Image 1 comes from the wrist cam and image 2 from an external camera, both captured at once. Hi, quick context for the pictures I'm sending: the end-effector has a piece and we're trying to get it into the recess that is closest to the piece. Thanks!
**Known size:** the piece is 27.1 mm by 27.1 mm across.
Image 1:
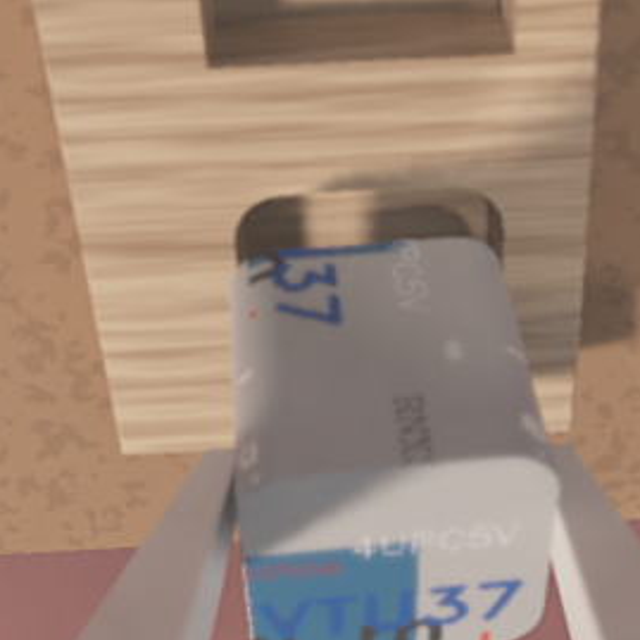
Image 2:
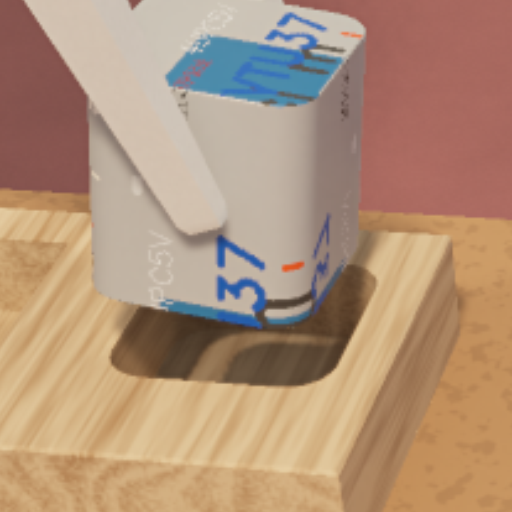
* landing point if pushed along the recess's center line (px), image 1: (364, 297)
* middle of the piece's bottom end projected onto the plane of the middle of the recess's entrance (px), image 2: (236, 321)
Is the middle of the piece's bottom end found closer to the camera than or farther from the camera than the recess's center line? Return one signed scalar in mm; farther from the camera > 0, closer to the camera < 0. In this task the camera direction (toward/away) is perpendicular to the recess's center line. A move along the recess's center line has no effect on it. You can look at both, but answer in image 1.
-0.9
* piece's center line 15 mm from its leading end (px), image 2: (228, 151)
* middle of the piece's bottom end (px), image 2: (228, 263)
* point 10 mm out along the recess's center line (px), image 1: (375, 359)
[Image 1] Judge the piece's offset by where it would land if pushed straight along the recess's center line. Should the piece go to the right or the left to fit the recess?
It should go to the right.
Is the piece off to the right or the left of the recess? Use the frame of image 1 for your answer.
It's off to the left.
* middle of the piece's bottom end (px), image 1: (367, 343)
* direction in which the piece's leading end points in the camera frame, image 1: [-0.12, -0.66, 0.75]
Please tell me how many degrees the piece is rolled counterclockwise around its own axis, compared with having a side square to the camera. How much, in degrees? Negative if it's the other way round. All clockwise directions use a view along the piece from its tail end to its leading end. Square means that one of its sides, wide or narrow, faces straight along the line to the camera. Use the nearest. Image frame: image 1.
-5
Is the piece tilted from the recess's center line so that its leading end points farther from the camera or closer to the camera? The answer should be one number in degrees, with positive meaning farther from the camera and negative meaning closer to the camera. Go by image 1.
-7
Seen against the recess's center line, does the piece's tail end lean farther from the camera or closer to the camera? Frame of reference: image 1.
farther
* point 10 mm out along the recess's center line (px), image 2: (235, 248)
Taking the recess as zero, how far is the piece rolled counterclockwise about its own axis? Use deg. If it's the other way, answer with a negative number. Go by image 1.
-1
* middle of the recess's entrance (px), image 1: (372, 303)
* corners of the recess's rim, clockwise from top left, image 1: (228, 197), (505, 183), (500, 397), (253, 410)
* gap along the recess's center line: 8.4 mm
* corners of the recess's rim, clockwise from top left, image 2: (172, 252), (387, 266), (325, 390), (96, 374)
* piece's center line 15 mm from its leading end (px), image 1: (382, 452)
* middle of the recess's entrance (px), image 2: (245, 318)
